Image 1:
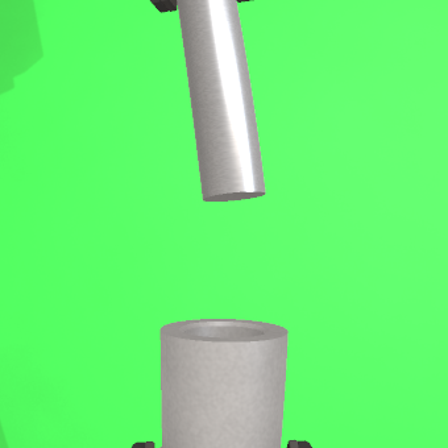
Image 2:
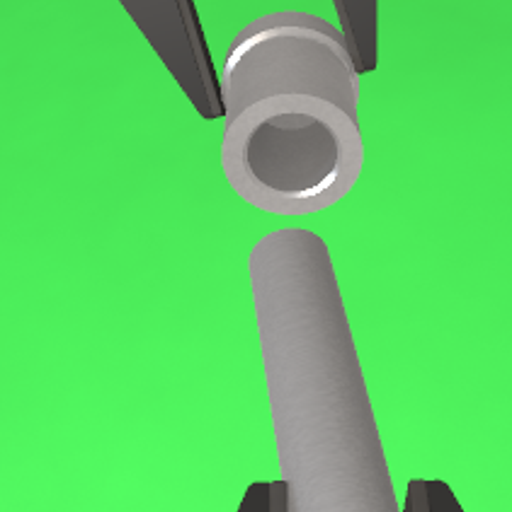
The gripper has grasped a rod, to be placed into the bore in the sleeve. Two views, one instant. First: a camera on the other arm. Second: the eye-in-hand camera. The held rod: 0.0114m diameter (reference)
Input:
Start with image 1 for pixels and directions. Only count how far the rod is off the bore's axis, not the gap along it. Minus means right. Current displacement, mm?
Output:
-1.5 mm

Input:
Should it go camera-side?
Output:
Yes.

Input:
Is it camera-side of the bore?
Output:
No.

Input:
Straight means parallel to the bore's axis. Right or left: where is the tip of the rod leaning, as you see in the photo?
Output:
right
